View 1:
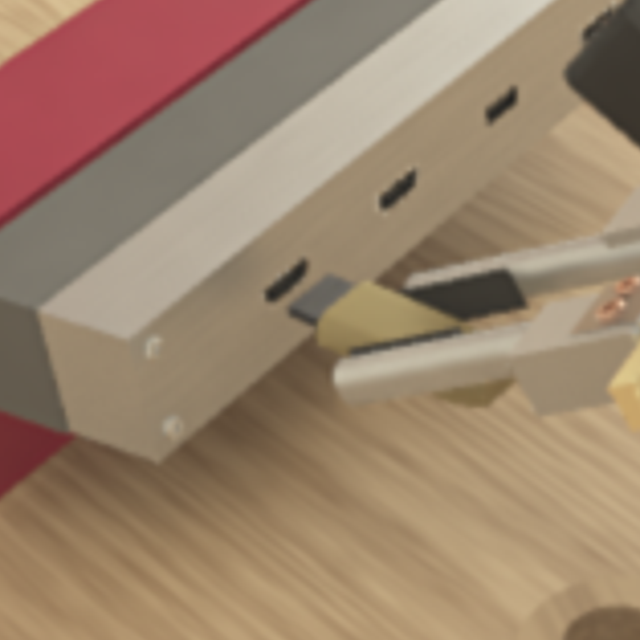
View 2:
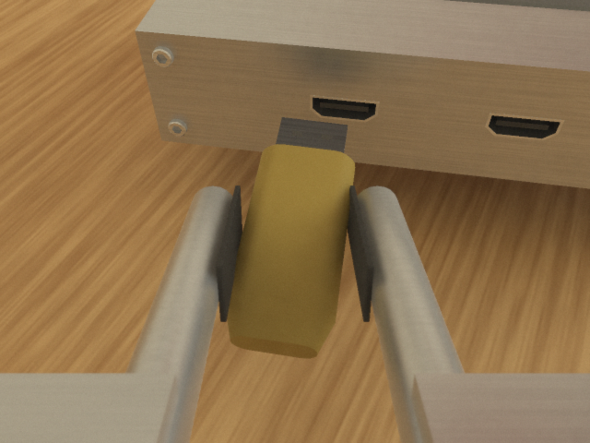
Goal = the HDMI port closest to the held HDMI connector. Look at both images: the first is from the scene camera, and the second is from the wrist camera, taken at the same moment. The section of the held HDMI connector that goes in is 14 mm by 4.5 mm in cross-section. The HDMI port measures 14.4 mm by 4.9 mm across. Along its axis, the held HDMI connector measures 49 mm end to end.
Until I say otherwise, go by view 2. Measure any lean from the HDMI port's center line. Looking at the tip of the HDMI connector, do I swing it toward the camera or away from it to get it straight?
Away
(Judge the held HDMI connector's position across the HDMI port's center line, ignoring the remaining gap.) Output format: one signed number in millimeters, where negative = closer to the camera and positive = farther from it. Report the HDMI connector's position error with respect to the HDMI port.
-2
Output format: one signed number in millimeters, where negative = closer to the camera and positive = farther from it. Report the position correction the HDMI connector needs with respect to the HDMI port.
2
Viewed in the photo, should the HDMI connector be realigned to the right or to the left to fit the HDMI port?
Right
